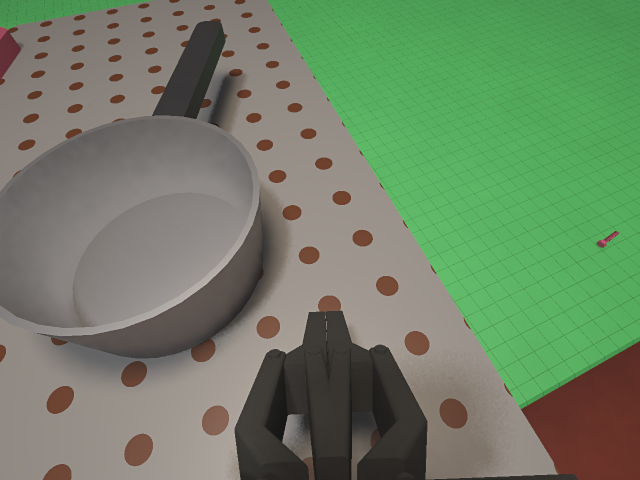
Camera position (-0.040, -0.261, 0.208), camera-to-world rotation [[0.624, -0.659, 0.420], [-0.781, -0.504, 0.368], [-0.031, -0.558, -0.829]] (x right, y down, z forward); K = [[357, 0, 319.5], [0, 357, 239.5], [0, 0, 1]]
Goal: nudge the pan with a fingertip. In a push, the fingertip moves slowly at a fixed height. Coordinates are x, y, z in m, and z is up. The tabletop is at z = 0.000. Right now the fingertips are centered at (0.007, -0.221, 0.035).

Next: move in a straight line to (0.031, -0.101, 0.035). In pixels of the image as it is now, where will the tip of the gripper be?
(203, 192)

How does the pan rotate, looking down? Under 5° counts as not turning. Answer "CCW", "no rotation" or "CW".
CCW

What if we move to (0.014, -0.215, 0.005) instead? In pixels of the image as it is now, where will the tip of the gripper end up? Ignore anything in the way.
(326, 334)

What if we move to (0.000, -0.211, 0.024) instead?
(303, 336)
